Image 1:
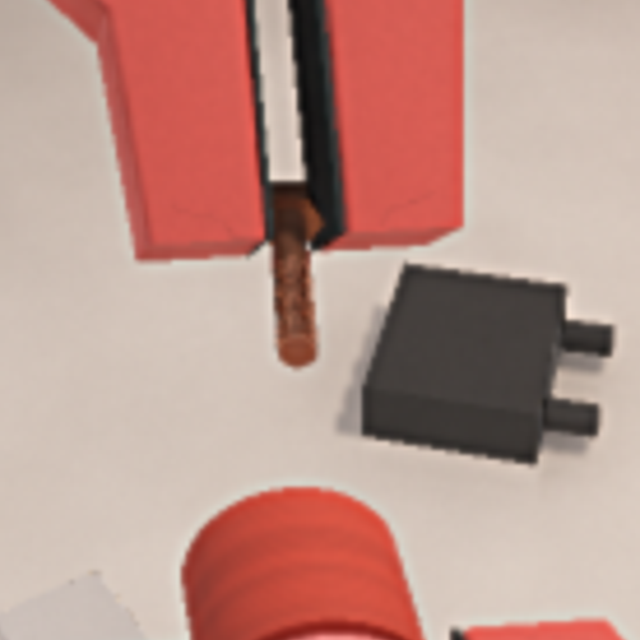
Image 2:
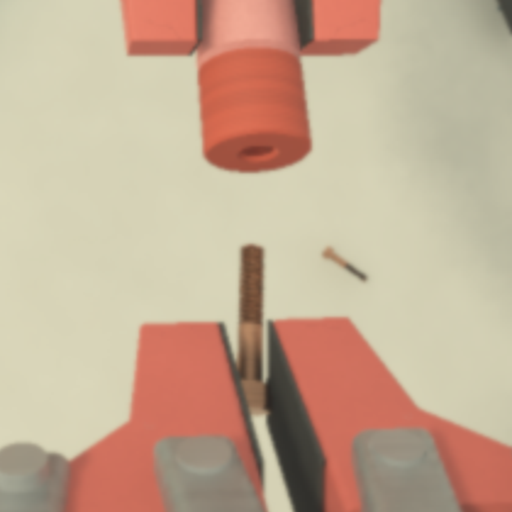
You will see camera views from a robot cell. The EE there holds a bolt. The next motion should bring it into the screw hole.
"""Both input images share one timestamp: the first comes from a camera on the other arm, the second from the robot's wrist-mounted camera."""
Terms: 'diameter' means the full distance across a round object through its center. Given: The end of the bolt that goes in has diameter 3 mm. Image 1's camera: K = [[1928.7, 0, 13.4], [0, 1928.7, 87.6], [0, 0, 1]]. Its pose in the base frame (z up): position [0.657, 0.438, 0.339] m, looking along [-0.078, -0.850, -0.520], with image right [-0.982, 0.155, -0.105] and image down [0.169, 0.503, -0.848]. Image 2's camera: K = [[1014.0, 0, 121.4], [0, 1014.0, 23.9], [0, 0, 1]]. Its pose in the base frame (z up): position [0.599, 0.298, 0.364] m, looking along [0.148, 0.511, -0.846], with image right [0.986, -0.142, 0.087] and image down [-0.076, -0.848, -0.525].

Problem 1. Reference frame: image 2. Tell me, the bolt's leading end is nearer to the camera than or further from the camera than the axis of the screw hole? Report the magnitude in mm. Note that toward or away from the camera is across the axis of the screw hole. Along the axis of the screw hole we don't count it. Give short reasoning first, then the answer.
Image 2: tip at (252, 248), screw hole at (257, 153)
Image 1: tip at (297, 353), screw hole at (288, 566)
Let g be the gap along the axis, d the offset away from image 2's camera, and s the offset to the right in image 2
s ≈ -1.8 mm
In image 2 it looks 11.0 mm out along the axis: 0.93 g + 0.37 d = 11.0
In image 1 it looks 14.1 mm out along the axis: 0.7 g - 0.67 d + 0.26 s = 14.1
Solving: g = 14.5 mm, d = -6.6 mm
So: Nearer, 6.6 mm

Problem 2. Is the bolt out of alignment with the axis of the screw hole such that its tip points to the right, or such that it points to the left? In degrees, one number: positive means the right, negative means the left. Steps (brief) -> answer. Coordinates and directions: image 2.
Tip at (252, 248)
10 mm back along its center line: (250, 333)
If it were straight, that would be at (260, 334)
The difference has a component of 9.6 px to the left
At about 8.88 px/mm, that's 9.6 / 8.88 = 1.1 mm
Its tail end leans asin(1.1 / 10) = 6° that way, so its tip points to the right
So: 6

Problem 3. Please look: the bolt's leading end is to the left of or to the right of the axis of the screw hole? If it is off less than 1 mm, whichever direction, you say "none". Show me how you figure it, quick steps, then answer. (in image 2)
Tip at (252, 248), screw hole at (257, 153)
Gap along the axis ≈ 14.5 mm
Pushed straight in, it lands at (242, 135)
Its miss has a component of 13.8 px to the left
Scale that way ≈ 7.86 px/mm
Offset = 13.8 / 7.86 = 1.8 mm
So: Left
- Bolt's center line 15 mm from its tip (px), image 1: (288, 228)
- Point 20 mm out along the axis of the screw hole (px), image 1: (245, 377)
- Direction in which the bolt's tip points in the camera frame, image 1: [-0.08, 0.53, -0.85]
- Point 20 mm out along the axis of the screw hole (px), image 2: (272, 307)
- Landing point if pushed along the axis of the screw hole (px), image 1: (335, 491)

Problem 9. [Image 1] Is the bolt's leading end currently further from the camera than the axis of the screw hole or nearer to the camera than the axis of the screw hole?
Nearer
